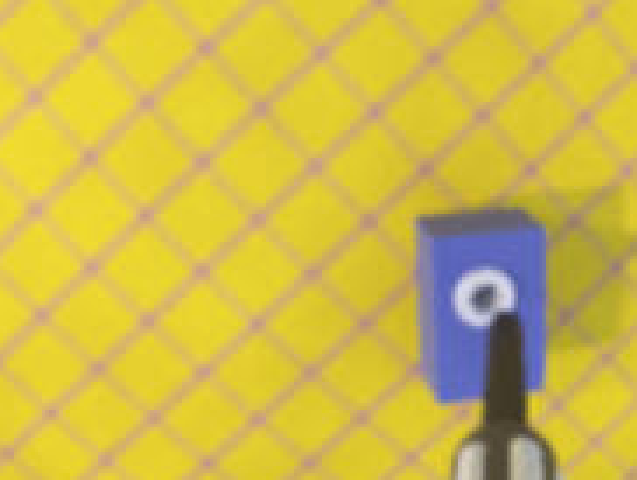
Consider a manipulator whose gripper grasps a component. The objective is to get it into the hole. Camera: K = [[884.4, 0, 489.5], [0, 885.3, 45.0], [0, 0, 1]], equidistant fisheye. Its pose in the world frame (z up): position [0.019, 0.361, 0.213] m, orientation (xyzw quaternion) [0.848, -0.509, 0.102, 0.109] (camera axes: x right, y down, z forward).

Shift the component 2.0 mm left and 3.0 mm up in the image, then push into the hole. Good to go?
No. Tilt the component's rear end 18° right and 5° down in the image, pivoting on its tip. Then make that move, and push it straight in.
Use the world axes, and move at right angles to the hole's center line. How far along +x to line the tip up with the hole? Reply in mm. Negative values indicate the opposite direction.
1.6
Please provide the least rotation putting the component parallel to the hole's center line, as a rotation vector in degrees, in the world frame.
[18, 4, 0]
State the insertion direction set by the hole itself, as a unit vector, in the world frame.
[0.00, 0.00, -1.00]
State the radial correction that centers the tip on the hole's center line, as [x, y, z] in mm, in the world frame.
[1.6, 3.2, 0.0]
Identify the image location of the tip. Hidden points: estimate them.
(506, 323)
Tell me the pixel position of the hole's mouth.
(486, 299)
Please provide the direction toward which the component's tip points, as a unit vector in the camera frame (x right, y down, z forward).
[0.02, 0.00, 1.00]
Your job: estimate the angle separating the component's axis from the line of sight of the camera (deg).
18
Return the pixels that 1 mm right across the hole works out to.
4.0
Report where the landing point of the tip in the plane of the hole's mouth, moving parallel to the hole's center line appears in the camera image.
(494, 309)
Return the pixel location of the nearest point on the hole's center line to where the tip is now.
(497, 313)
